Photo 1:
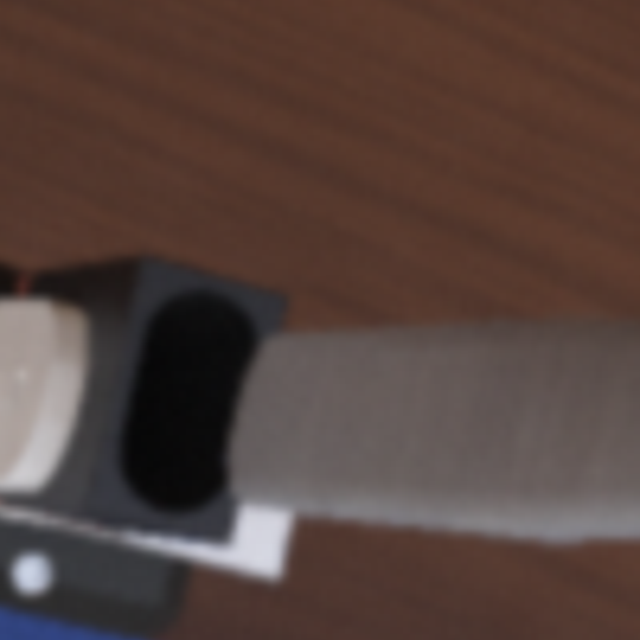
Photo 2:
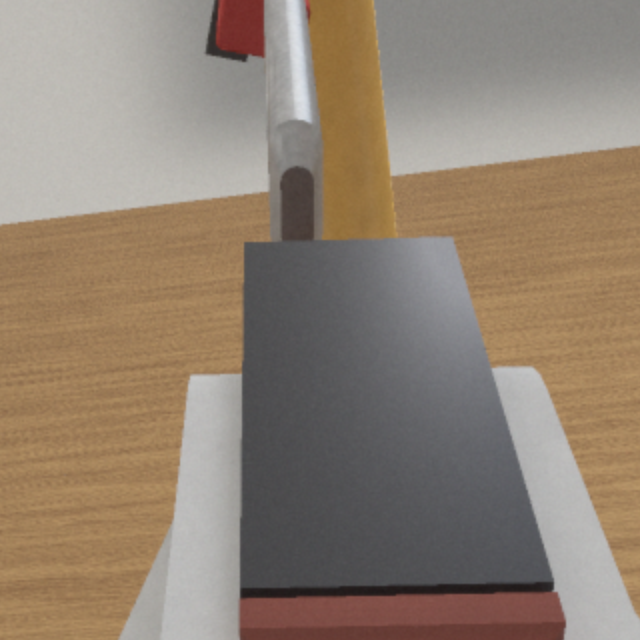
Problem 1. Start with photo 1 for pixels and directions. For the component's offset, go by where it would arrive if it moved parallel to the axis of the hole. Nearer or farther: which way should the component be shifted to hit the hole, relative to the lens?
Farther

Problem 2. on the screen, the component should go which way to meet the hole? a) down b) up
b

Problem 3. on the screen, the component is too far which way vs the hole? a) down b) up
a

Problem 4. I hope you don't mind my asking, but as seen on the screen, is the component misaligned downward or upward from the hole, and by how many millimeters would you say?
Downward, 1.7 mm
